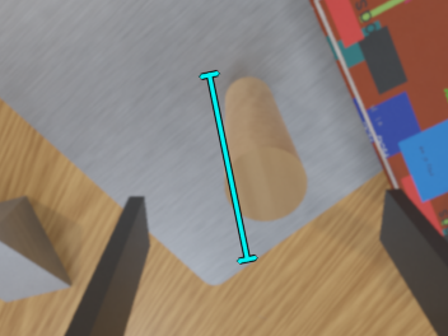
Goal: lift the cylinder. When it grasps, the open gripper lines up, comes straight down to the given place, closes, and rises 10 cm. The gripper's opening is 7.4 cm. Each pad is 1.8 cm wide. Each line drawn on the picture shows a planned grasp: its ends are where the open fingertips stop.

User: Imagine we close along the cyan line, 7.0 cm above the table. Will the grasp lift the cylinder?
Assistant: No.
